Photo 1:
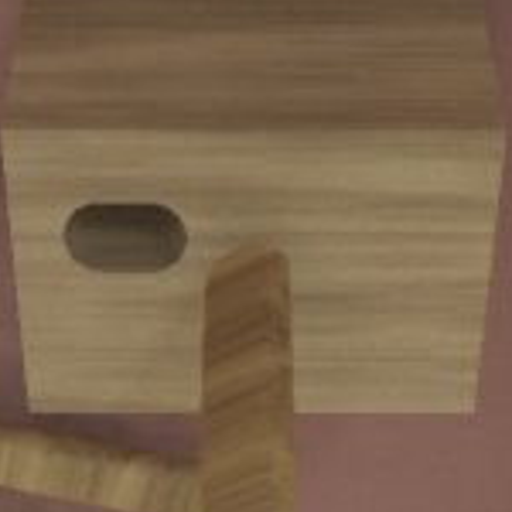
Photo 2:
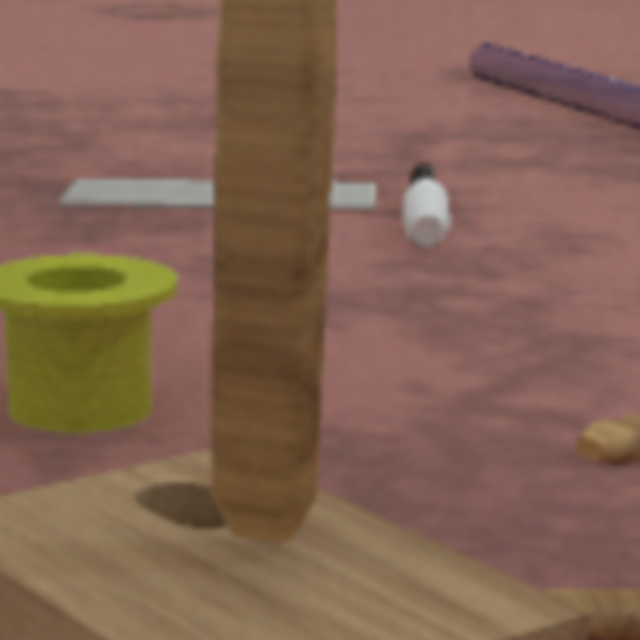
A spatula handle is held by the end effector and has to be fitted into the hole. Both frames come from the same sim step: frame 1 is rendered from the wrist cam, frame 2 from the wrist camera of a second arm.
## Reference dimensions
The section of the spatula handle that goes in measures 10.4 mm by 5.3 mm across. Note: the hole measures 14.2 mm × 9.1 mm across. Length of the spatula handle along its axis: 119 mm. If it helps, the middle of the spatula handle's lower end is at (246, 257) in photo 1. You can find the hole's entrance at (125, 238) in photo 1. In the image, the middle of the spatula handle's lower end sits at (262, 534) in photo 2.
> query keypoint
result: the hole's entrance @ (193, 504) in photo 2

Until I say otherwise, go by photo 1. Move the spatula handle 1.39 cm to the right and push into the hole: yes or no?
No. That move goes the wrong way. Roll the spatula handle 28.8° clockwise, as seen from its tail end. Move the spatula handle 1.39 cm to the left. Then push it straight in.

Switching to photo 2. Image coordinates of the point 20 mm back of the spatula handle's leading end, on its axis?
(268, 311)

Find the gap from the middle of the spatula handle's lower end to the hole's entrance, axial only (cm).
0.16

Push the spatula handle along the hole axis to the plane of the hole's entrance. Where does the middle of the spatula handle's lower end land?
(261, 550)

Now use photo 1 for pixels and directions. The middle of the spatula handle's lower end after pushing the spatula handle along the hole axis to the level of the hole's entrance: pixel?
(246, 250)

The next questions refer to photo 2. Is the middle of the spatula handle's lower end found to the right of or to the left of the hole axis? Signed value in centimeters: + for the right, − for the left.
0.67

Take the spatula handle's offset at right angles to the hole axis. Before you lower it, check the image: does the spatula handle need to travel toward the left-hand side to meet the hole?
Yes
